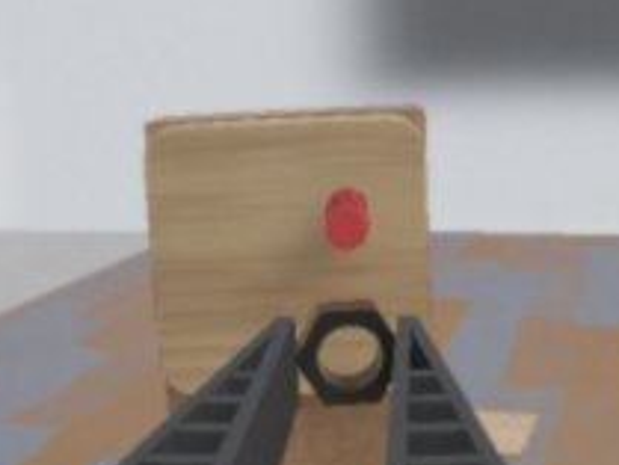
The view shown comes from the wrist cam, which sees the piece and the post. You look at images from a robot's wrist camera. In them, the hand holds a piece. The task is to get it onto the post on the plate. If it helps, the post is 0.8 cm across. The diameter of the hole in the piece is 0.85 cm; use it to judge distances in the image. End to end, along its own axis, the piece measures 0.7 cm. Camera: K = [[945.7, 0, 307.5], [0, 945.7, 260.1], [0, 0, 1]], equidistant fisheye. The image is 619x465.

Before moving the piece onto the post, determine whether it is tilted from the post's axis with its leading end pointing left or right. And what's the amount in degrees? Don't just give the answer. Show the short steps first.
Leading end at (346, 345)
10 mm back along its center line: (352, 365)
If it were straight, that would be at (345, 369)
The difference has a component of 6.5 px right
At about 7.88 px/mm, that's 6.5 / 7.88 = 0.8 mm
Its back end leans asin(0.8 / 10) = 5° that way, so its leading end points left
=> Left, 5 degrees
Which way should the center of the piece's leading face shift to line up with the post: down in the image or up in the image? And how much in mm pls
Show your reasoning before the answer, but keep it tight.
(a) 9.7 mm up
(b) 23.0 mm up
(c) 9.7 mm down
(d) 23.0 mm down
Leading end at (346, 345), post at (346, 228)
Gap along the axis ≈ 36.0 mm
Pushed straight on, it lands at (347, 283)
Its miss has a component of 54.8 px down in the image
Scale that way ≈ 5.66 px/mm
Offset = 54.8 / 5.66 = 9.7 mm
=> a
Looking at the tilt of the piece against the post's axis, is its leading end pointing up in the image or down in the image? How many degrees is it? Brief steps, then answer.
Leading end at (346, 345)
10 mm back along its center line: (352, 365)
If it were straight, that would be at (345, 369)
The difference has a component of 4.3 px up in the image
At about 7.45 px/mm, that's 4.3 / 7.45 = 0.6 mm
Its back end leans asin(0.6 / 10) = 3° that way, so its leading end points down in the image
=> Down, 3 degrees
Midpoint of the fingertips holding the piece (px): (347, 358)
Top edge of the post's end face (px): (346, 206)
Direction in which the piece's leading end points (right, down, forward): [-0.04, -0.16, 0.99]
